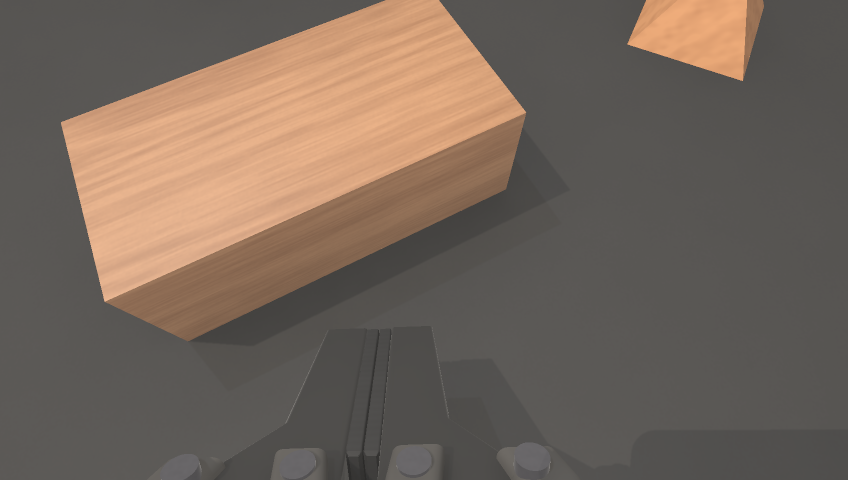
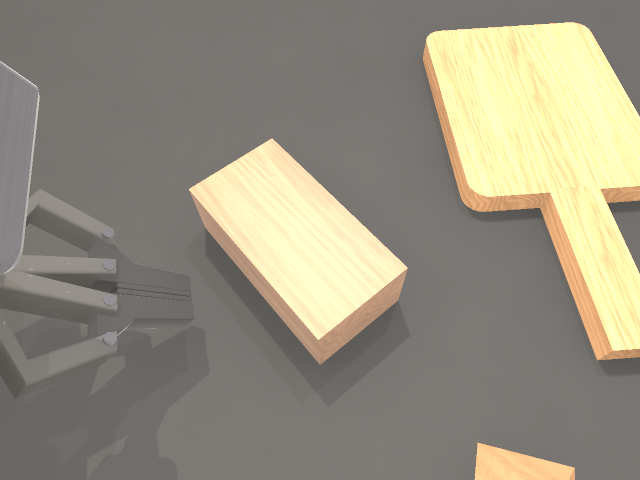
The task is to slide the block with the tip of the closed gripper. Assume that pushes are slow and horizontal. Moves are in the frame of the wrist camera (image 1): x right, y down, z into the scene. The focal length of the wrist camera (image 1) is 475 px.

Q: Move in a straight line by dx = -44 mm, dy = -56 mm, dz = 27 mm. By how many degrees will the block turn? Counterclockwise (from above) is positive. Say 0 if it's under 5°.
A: -45
